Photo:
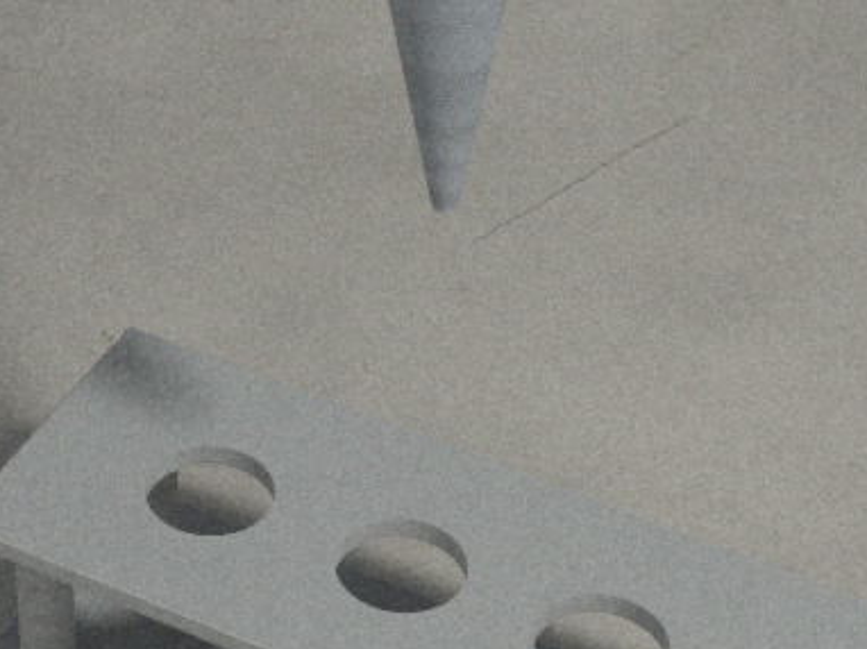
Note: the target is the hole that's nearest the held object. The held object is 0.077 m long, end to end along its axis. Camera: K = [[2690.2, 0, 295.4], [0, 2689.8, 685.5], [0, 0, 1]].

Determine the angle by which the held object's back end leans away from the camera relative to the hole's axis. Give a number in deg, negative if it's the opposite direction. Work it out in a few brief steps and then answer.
If it were straight, the held object would be seen about 53° from end-on
It's seen about 62° from end-on
Its back end leans 62 - 53 = 9° farther from the camera, so its tip points closer to the camera
Answer: 9
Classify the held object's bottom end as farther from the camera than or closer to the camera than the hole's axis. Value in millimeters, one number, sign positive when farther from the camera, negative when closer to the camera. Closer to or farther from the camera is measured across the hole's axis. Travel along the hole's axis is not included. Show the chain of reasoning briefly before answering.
Tip at (445, 206), hole at (401, 565)
Gap along the axis ≈ 37.2 mm
Pushed straight in, it lands at (410, 561)
Its miss has a component of 3.9 px farther from the camera
Scale that way ≈ 8.32 px/mm
Offset = 3.9 / 8.32 = 0.5 mm
Answer: 0.5
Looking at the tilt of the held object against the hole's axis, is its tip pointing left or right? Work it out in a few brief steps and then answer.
Tip at (445, 206)
10 mm back along its center line: (446, 81)
If it were straight, that would be at (455, 93)
The difference has a component of 10.7 px left
At about 13.93 px/mm, that's 10.7 / 13.93 = 0.8 mm
Its back end leans asin(0.8 / 10) = 5° that way, so its tip points right
Answer: right
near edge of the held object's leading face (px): (444, 212)
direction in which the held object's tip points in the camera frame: [0.03, 0.79, 0.61]
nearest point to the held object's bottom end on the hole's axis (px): (434, 209)
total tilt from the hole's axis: 10 degrees
